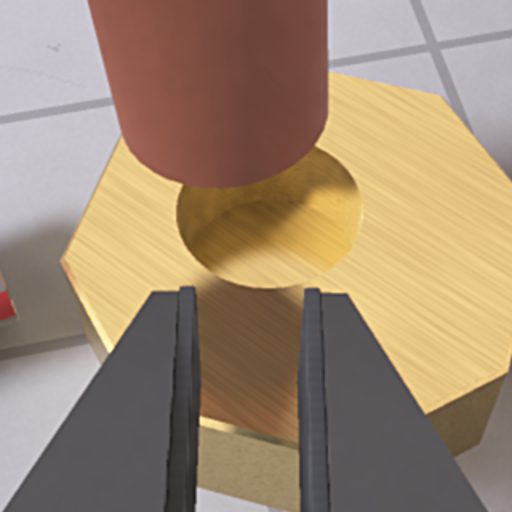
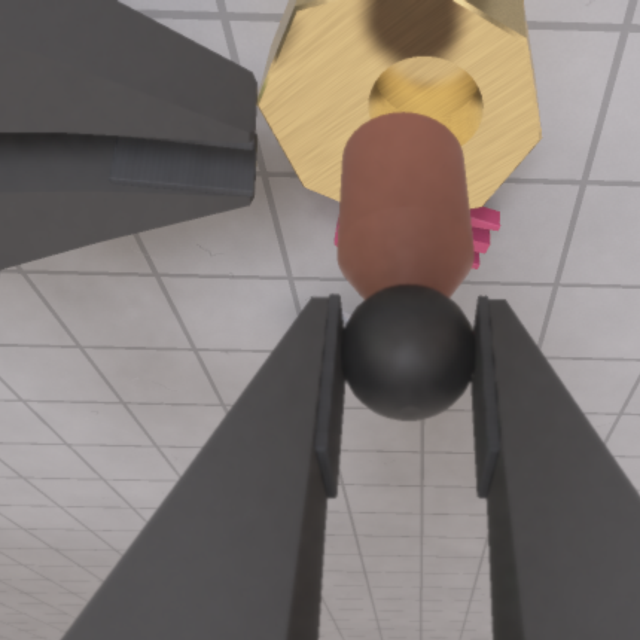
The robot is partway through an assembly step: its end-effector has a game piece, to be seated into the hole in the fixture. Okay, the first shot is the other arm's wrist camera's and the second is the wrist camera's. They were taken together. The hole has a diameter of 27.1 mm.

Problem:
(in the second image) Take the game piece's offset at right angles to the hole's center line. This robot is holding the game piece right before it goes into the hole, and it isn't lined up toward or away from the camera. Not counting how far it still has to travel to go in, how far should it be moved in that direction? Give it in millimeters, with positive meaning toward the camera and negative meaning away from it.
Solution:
-6 mm
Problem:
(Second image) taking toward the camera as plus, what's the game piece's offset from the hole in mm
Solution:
+6 mm
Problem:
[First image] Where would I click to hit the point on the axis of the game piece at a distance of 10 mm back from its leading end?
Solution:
(215, 44)
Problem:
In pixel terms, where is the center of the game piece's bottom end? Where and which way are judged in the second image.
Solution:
(403, 163)
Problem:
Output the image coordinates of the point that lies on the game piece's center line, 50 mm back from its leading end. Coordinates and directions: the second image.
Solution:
(408, 364)
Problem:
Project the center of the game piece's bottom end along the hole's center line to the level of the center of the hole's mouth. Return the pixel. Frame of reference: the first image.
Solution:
(235, 239)
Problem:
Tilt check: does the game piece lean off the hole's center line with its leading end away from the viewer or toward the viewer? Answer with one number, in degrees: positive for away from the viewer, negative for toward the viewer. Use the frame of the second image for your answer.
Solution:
2
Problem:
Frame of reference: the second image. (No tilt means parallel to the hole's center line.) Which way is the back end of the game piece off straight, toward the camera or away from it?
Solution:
Toward the camera, by 2°.
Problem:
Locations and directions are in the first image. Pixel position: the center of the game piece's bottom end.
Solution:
(224, 111)
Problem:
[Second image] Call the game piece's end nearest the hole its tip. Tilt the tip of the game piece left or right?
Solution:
Right
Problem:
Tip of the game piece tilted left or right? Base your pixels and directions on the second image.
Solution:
Left
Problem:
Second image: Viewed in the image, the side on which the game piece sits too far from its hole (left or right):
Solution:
Left
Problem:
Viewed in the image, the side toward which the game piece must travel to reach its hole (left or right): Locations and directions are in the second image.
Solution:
Right
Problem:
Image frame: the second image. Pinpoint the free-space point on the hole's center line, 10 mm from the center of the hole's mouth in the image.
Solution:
(424, 137)
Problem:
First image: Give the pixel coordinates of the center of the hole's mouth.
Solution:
(269, 209)
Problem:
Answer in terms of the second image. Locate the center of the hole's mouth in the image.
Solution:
(425, 110)
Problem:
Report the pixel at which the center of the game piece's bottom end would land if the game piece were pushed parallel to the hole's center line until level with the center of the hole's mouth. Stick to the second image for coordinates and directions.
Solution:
(408, 87)
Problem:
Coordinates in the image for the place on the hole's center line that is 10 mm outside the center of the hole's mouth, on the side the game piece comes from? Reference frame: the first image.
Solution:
(267, 163)
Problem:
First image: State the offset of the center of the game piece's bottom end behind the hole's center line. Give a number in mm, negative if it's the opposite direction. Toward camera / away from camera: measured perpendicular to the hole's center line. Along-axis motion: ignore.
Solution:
-5
